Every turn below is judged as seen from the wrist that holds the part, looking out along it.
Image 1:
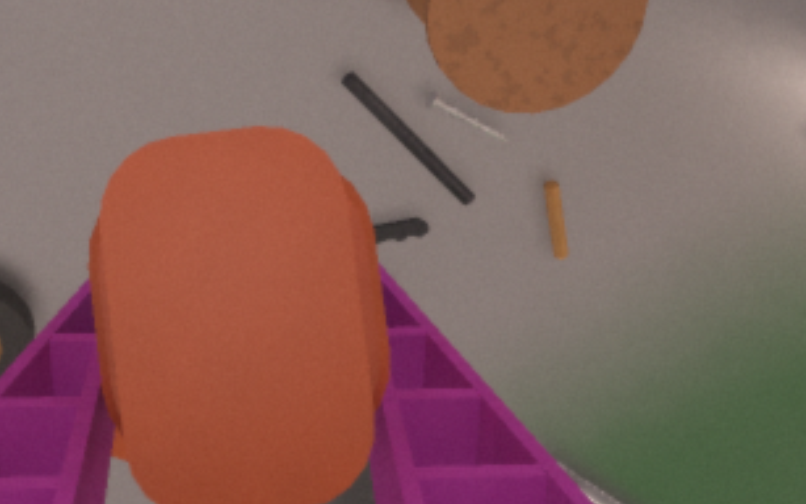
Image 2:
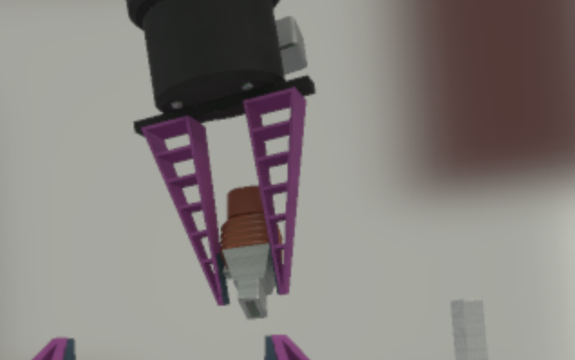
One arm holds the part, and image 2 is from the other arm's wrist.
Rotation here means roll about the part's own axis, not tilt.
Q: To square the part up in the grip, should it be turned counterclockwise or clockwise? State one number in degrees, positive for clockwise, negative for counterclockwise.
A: 6
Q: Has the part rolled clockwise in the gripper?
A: No
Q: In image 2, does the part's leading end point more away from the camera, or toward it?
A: Toward
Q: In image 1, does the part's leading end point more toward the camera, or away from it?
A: Away
